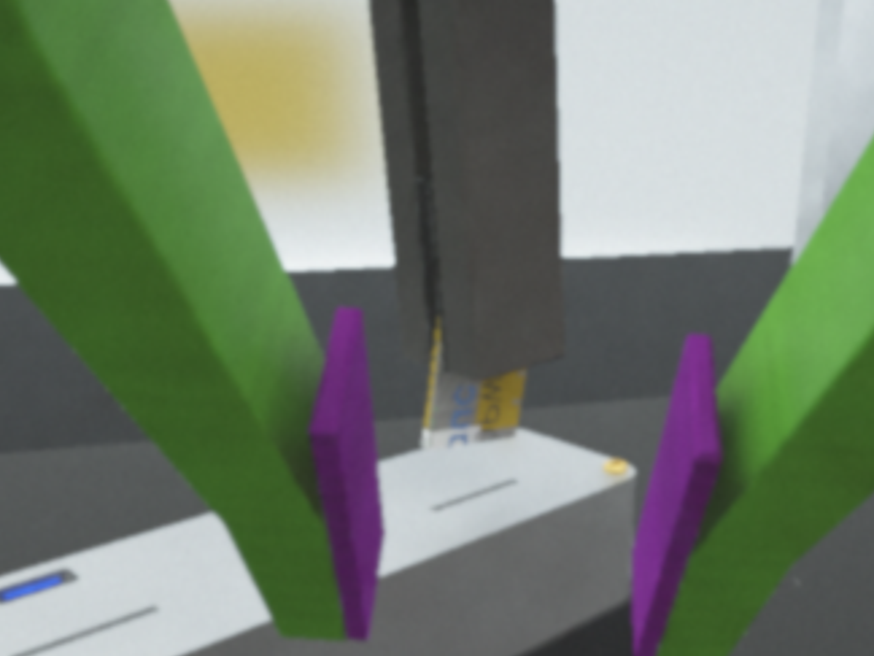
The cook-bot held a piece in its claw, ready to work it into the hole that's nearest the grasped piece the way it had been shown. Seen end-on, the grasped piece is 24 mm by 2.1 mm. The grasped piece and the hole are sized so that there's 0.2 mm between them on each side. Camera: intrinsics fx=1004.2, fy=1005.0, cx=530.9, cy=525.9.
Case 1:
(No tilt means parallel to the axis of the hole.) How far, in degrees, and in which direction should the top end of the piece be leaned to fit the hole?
9° to the left
